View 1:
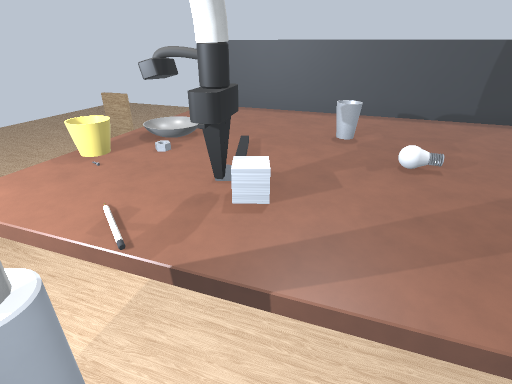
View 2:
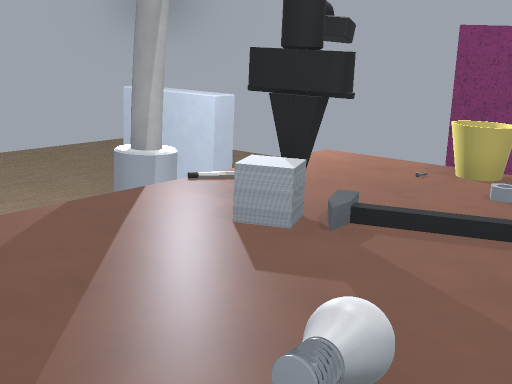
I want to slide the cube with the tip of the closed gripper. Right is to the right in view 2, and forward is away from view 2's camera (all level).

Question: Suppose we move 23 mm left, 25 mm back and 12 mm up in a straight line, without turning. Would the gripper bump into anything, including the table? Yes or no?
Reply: Yes
